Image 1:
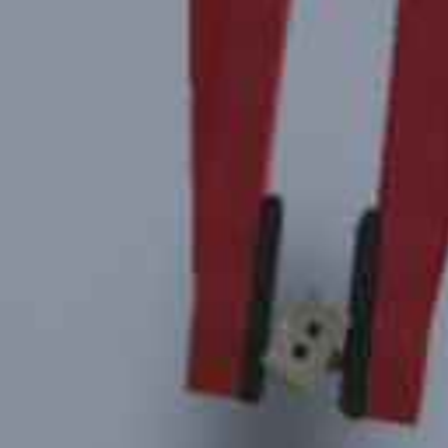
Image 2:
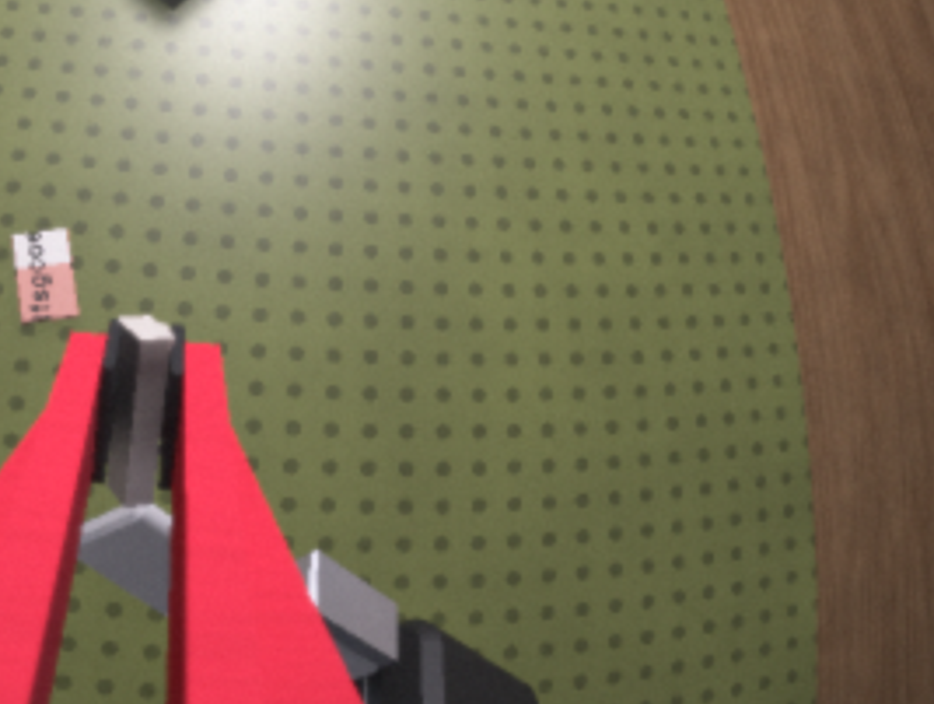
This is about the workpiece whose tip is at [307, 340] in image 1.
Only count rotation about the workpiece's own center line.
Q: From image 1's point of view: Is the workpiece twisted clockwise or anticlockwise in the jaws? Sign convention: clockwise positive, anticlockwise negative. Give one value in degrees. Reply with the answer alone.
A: +25.6
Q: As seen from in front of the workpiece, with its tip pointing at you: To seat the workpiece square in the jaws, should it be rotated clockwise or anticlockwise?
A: anticlockwise
